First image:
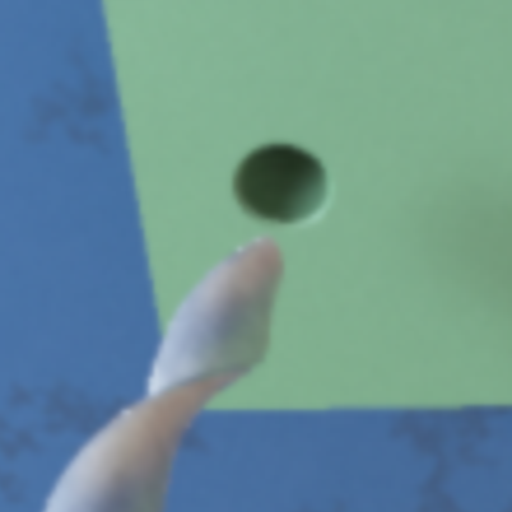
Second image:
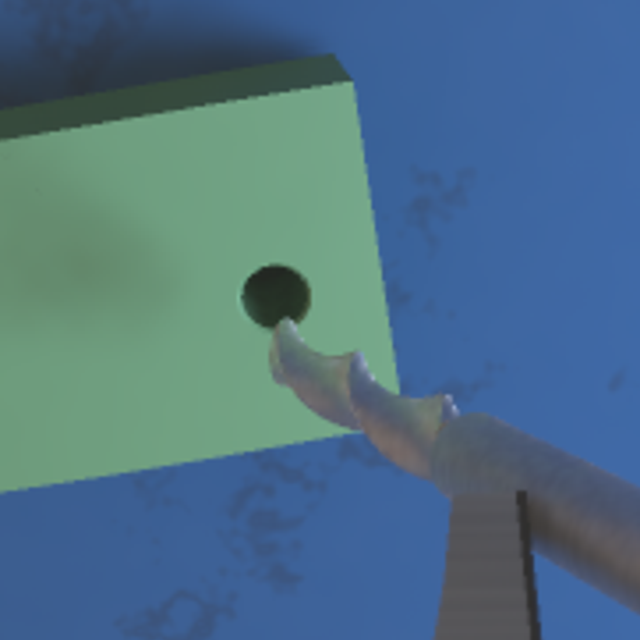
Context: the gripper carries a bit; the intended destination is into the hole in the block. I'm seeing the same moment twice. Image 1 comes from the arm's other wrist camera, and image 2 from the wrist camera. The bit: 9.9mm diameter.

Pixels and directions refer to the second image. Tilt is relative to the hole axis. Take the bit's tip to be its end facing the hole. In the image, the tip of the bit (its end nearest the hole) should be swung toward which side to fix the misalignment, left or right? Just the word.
right
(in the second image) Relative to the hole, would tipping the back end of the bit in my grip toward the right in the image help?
No
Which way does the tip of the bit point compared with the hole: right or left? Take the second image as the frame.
Left
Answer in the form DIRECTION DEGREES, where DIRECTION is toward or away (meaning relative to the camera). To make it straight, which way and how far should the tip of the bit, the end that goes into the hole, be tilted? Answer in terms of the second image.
toward 5
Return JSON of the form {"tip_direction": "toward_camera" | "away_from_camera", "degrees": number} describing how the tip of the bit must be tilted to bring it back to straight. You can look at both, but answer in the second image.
{"tip_direction": "toward_camera", "degrees": 5}
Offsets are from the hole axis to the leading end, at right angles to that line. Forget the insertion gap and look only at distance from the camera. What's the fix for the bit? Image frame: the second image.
Move it toward the camera.
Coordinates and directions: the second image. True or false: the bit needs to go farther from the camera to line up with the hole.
False
